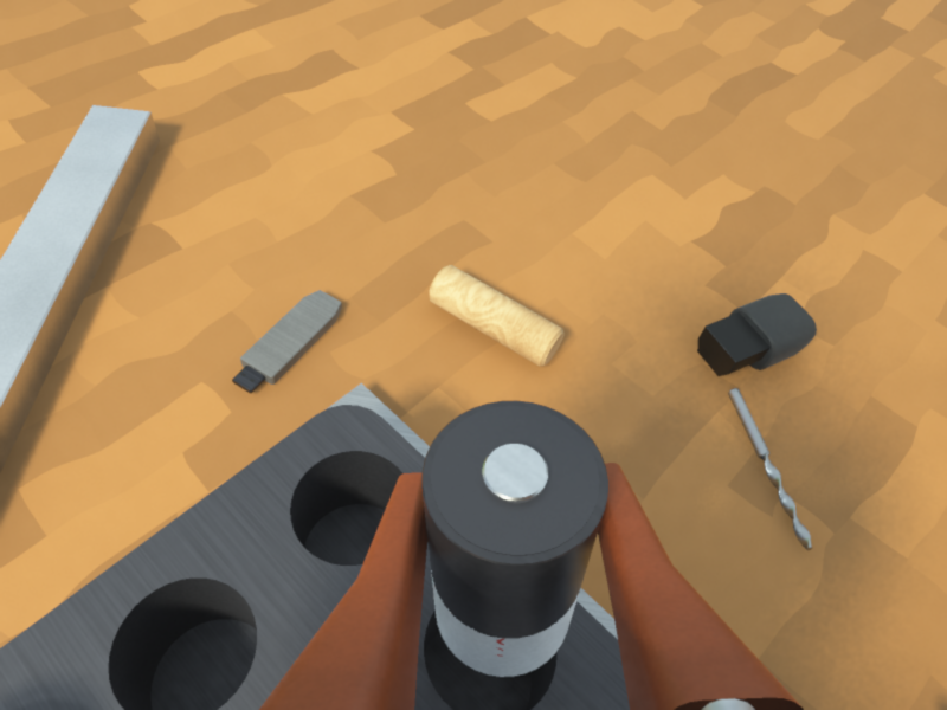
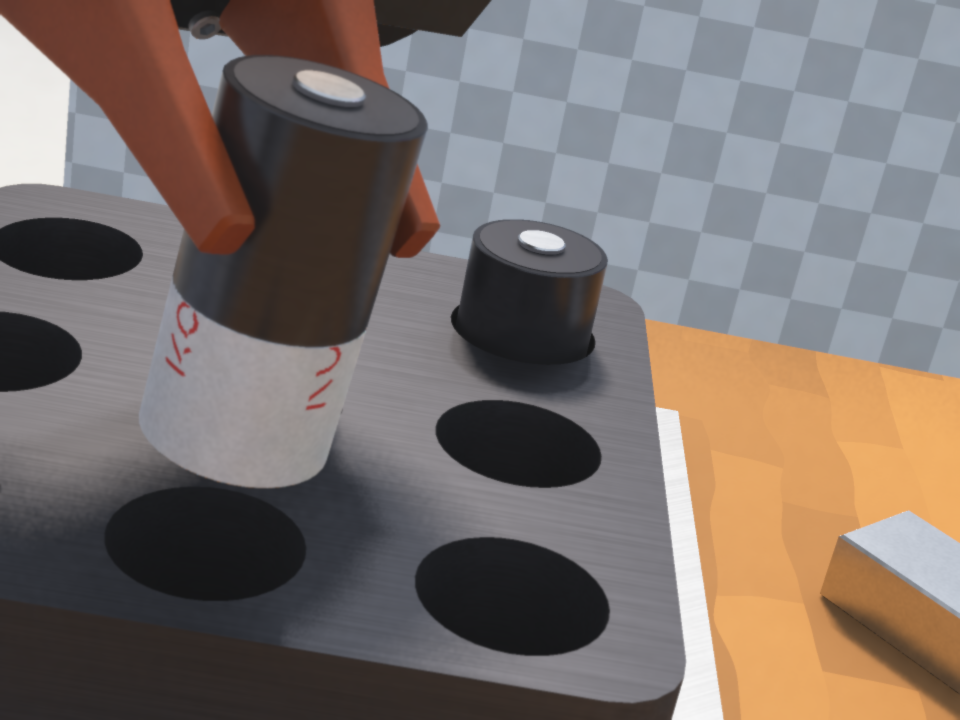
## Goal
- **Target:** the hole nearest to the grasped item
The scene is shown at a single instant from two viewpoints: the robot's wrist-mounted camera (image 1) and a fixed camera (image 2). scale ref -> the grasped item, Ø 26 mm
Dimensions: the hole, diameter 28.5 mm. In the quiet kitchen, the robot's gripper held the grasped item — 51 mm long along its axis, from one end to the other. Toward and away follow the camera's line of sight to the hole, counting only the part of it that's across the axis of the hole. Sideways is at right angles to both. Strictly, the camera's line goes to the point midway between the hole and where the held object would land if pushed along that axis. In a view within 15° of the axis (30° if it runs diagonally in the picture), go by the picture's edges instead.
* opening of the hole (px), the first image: (490, 647)
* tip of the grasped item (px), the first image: (502, 605)
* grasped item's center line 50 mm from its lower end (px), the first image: (515, 474)
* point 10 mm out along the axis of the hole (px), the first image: (497, 635)
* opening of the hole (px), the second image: (206, 540)
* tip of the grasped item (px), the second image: (233, 435)
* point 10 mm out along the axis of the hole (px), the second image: (213, 481)
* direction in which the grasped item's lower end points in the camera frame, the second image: [-0.29, 0.86, 0.42]
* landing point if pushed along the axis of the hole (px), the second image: (219, 552)
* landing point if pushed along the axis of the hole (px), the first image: (490, 631)
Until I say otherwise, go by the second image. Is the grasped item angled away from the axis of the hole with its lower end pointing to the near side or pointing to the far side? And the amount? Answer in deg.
near side, 0.3 degrees
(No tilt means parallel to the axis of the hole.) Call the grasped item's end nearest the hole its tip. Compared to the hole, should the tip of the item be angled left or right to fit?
Right.
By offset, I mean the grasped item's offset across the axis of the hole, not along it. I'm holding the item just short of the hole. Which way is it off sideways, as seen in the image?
Right.
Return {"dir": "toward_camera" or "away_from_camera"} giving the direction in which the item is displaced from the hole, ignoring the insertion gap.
{"dir": "toward_camera"}
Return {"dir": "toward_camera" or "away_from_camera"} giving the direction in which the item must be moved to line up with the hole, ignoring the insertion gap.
{"dir": "away_from_camera"}
